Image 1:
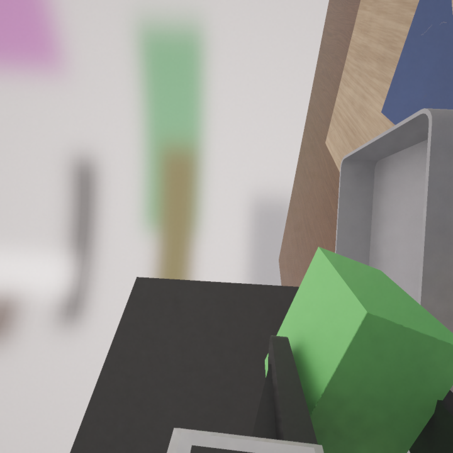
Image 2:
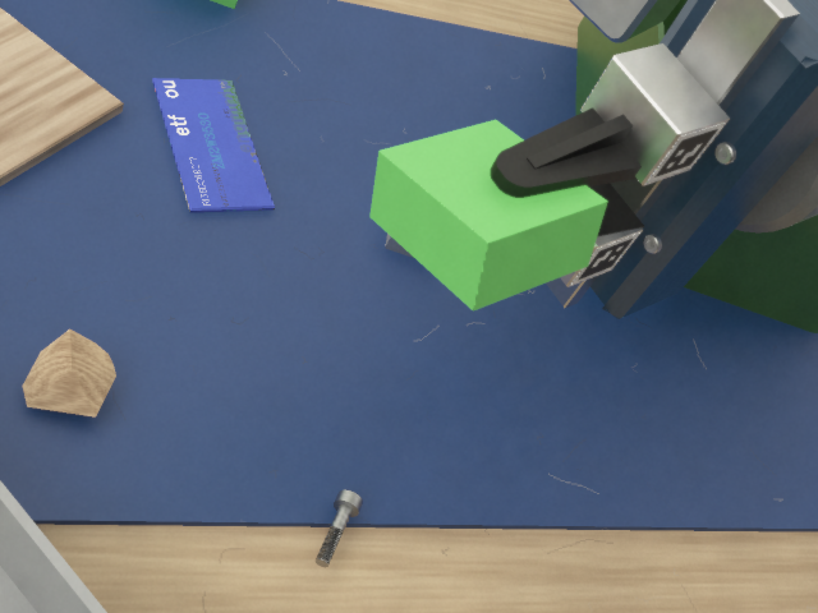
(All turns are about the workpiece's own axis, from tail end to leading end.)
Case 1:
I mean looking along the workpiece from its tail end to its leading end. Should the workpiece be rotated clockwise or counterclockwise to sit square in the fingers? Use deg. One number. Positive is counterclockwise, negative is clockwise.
18
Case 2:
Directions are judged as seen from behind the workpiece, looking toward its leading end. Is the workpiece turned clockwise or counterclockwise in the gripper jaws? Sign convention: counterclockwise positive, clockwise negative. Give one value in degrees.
-18
